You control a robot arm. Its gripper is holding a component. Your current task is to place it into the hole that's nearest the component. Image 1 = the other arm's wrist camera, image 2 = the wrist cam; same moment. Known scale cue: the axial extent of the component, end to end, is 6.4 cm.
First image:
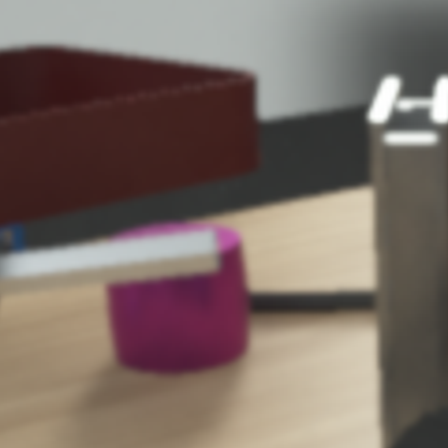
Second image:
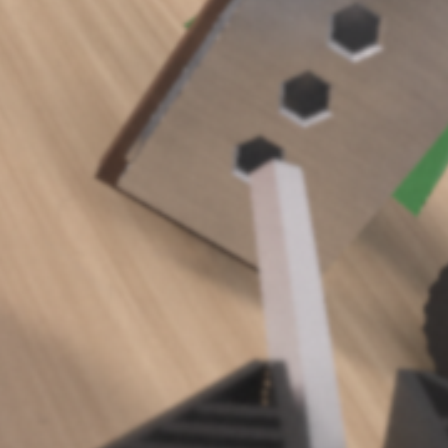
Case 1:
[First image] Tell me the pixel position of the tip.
(217, 249)
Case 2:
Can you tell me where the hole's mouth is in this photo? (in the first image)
(384, 251)
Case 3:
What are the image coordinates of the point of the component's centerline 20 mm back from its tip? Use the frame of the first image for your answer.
(101, 263)
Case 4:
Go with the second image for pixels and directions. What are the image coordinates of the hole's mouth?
(306, 98)
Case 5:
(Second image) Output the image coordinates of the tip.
(276, 181)
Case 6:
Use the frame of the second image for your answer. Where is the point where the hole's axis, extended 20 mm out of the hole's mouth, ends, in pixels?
(306, 162)
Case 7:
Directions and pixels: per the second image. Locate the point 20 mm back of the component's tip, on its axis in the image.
(291, 290)
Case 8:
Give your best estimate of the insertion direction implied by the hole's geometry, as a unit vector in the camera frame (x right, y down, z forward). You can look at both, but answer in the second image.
[0.17, -0.47, 0.87]
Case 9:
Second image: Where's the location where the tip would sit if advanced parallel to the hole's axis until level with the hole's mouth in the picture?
(280, 87)
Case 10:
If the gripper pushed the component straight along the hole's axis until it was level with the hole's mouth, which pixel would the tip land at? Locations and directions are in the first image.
(386, 247)
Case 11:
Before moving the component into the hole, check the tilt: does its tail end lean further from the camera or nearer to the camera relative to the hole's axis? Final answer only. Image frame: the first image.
Nearer
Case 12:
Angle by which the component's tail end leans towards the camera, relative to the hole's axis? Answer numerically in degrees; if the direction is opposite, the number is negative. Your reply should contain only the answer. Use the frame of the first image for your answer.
8.9
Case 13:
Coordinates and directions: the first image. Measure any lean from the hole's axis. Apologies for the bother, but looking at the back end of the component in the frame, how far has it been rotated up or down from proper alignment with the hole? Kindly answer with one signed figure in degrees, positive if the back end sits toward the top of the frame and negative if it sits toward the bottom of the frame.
-6.1°
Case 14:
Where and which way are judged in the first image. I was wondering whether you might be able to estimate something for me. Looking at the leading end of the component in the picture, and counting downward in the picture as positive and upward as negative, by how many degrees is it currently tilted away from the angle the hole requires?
-6.1°
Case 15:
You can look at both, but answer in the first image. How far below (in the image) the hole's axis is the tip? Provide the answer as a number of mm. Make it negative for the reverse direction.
-0.5
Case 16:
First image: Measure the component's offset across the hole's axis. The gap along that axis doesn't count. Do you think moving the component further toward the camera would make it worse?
No
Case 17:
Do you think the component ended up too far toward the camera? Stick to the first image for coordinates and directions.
No
